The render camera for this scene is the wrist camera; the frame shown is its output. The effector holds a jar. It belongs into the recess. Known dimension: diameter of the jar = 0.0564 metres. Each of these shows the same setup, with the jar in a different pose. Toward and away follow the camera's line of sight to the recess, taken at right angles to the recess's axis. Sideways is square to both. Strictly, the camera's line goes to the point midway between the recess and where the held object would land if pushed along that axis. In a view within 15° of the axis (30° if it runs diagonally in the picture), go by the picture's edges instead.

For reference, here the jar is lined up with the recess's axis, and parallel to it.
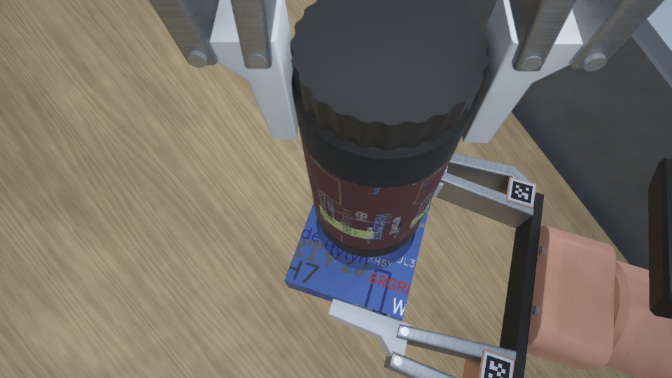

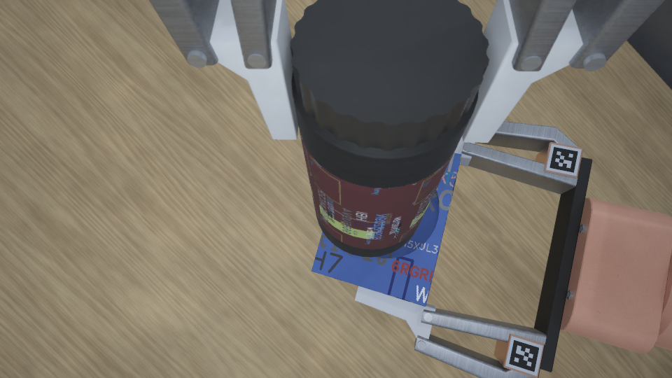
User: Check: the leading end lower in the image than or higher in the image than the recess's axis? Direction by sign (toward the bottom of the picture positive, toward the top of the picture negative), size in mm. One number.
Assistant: 2
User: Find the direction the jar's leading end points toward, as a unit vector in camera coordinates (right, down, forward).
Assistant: [0.02, 0.43, 0.90]

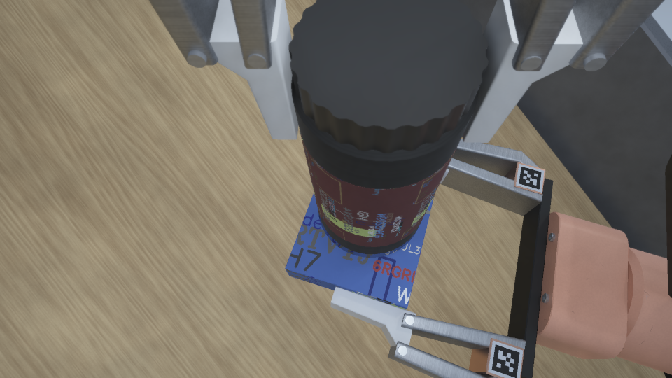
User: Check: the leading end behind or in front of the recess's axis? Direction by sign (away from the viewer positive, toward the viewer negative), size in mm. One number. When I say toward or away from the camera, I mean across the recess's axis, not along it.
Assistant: -3
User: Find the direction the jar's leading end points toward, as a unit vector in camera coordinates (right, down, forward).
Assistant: [0.04, 0.41, 0.91]

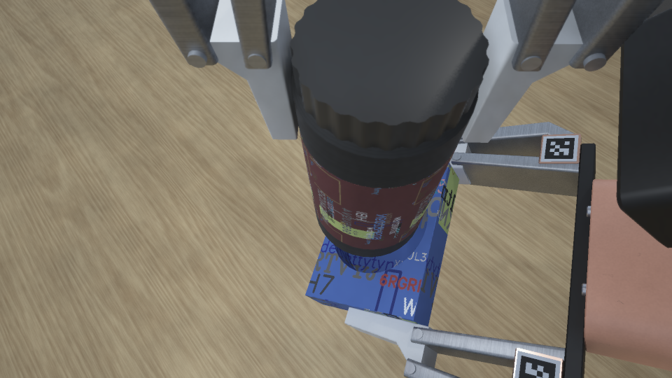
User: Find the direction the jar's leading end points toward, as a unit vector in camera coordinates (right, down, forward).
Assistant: [0.02, 0.43, 0.90]

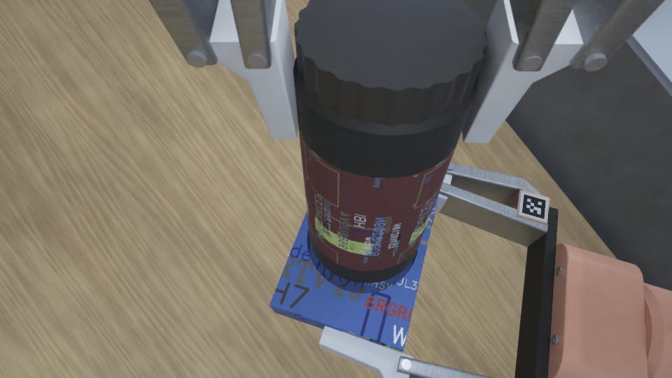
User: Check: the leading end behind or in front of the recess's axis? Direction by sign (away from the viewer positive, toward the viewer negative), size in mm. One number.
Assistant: 1
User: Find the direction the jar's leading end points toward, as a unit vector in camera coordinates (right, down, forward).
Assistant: [-0.01, 0.59, 0.81]

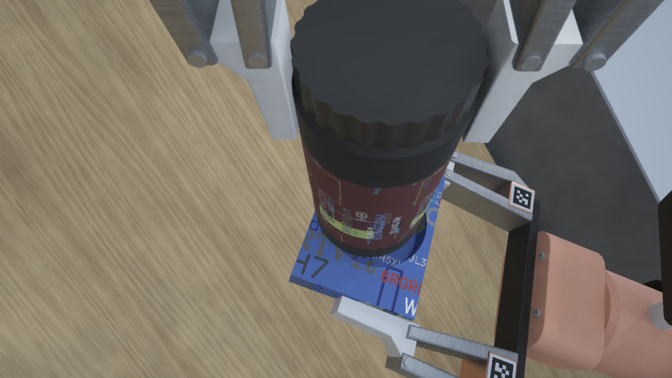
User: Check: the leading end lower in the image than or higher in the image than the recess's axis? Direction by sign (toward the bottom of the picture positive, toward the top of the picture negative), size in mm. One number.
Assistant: -1
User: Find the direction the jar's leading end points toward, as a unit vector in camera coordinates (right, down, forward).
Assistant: [0.02, 0.43, 0.90]
